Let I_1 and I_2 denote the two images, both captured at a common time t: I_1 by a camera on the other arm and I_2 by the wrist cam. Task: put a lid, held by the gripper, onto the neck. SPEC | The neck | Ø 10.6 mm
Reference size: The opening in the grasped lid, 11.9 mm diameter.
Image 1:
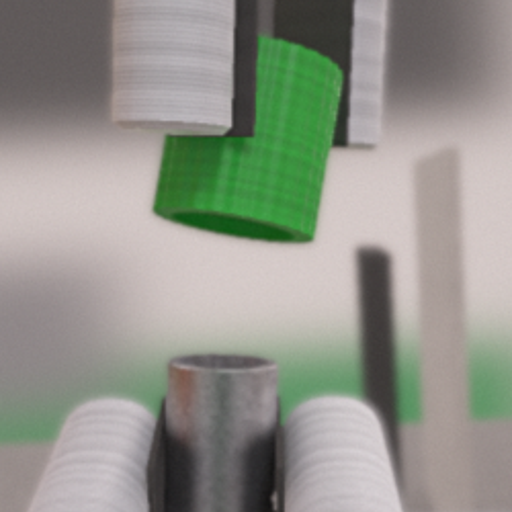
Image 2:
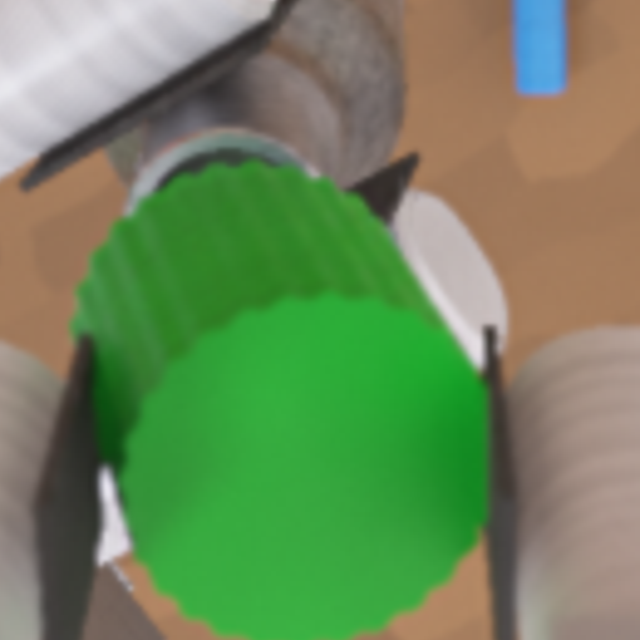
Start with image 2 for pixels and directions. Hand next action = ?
Tilt the lid's tail end 13 degrees left, pivoting on its leading end. Shift the lid 1 mm left. Then slide it straight on.
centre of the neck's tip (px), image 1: [223, 360]
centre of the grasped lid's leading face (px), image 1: [233, 226]
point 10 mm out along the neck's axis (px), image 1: [226, 255]
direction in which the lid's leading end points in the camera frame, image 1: [-0.17, 0.98, -0.04]
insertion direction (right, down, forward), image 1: [-0.04, 0.99, 0.14]
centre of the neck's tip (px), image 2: [229, 230]
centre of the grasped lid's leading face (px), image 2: [242, 324]
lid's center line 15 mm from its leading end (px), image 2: [310, 466]
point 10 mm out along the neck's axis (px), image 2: [218, 305]
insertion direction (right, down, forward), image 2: [-0.02, -0.36, 0.93]
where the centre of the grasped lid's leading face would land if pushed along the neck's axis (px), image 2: [253, 227]
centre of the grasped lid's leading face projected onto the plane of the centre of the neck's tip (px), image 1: [229, 359]
